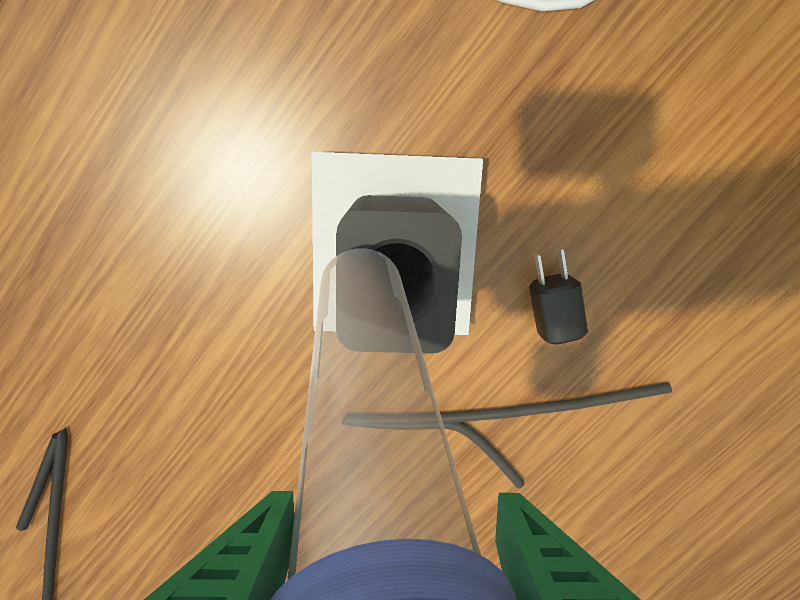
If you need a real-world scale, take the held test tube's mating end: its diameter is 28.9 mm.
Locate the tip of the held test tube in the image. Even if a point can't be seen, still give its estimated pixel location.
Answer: (361, 285)

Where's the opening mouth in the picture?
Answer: (396, 283)

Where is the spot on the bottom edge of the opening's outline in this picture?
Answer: (396, 320)

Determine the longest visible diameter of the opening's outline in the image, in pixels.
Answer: 79

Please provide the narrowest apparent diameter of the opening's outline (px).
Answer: 76

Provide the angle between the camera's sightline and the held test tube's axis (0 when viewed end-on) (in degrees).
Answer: 23

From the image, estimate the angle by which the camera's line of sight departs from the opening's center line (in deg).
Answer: 14

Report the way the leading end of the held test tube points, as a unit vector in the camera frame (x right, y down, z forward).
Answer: [-0.11, -0.41, 0.90]

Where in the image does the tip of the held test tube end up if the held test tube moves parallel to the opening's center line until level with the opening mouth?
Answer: (361, 282)

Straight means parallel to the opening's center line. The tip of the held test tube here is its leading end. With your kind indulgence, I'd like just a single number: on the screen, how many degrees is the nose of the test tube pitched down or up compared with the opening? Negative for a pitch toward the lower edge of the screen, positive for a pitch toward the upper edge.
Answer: +8°

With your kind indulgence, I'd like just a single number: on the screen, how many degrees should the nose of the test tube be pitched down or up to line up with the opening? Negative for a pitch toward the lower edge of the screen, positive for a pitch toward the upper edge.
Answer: -8°
